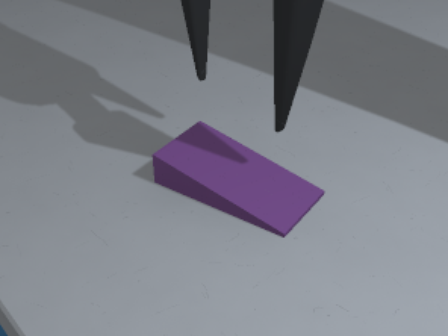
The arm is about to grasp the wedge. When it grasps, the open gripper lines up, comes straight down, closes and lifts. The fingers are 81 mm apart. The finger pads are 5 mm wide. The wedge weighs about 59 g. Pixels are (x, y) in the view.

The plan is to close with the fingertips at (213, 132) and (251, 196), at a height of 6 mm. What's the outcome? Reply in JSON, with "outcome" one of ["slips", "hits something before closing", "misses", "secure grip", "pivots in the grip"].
{"outcome": "hits something before closing"}
